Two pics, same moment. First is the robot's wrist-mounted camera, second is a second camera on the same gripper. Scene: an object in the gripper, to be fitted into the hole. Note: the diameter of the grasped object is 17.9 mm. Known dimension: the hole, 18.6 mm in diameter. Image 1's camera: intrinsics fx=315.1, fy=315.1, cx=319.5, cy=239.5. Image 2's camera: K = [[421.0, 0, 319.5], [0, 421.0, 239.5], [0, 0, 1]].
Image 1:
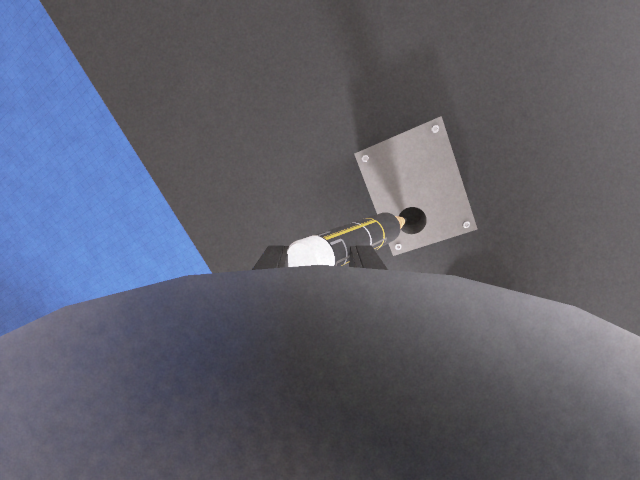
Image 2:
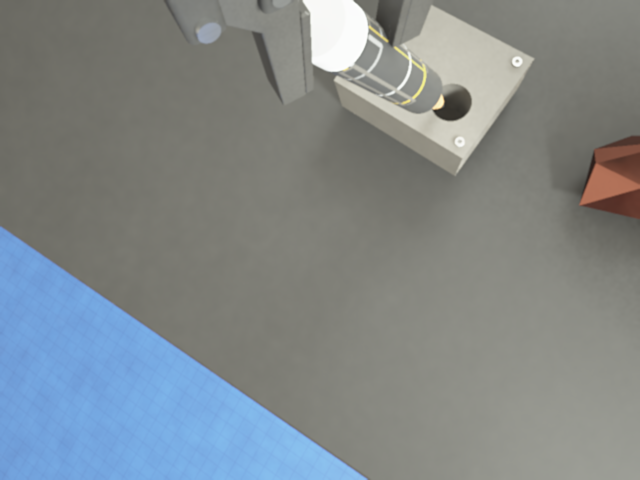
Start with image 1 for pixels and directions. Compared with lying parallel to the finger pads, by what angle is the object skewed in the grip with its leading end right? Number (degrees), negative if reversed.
+36
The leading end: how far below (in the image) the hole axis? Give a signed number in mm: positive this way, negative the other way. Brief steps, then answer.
Leading end at (405, 219), hole at (411, 220)
Gap along the axis ≈ 0.5 mm
Pushed straight in, it lands at (405, 219)
Its miss has a component of 1.4 px up in the image
Scale that way ≈ 1.48 px/mm
Offset = 1.4 / 1.48 = 0.9 mm
=> -0.9
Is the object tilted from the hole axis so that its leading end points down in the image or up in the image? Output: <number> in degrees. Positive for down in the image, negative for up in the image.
+2
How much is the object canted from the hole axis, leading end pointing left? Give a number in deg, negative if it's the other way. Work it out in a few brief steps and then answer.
Leading end at (405, 219)
50 mm back along its center line: (370, 233)
If it were straight, that would be at (409, 240)
The difference has a component of 39.4 px left
At about 1.95 px/mm, that's 39.4 / 1.95 = 20.2 mm
Its rear end leans asin(20.2 / 50) = 24° that way, so its leading end points right
=> -24
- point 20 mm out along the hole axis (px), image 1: (414, 228)
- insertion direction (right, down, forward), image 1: [0.21, -0.28, 0.94]
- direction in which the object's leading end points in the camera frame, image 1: [0.58, -0.21, 0.78]
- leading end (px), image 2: (442, 105)
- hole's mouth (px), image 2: (451, 102)
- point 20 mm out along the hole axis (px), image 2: (456, 81)
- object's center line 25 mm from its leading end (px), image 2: (425, 94)
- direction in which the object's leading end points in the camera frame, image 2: [0.53, -0.08, 0.84]
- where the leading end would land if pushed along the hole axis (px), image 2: (442, 106)
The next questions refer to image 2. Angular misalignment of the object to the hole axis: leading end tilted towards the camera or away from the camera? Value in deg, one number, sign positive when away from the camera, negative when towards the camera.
+16
